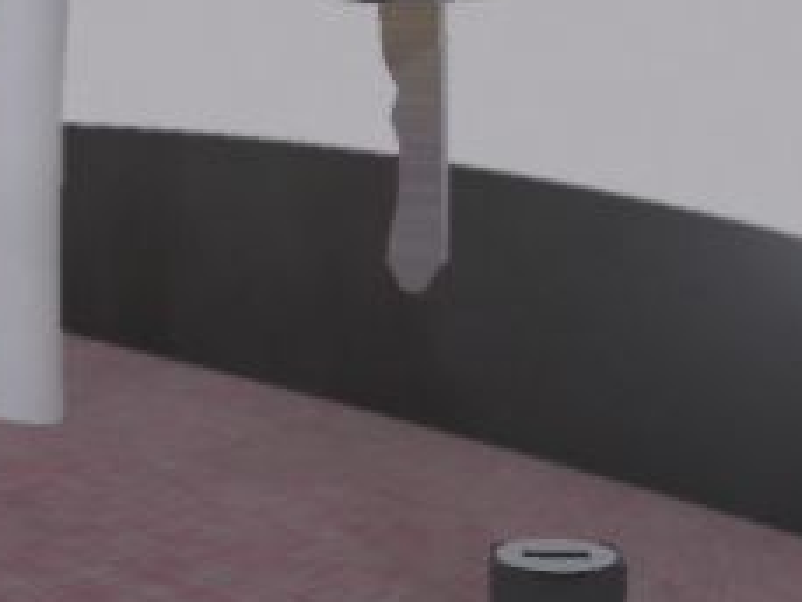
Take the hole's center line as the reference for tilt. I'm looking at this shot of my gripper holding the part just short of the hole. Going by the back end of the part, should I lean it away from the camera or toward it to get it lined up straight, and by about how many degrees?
Away from the camera, 14°
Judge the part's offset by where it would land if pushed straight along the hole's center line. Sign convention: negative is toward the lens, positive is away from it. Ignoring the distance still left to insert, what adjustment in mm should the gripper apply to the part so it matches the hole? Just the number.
-4.5
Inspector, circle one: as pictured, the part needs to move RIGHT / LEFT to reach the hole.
Right
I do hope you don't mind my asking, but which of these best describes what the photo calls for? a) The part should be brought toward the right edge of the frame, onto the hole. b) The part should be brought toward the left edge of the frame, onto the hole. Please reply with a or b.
a
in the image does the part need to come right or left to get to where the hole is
right
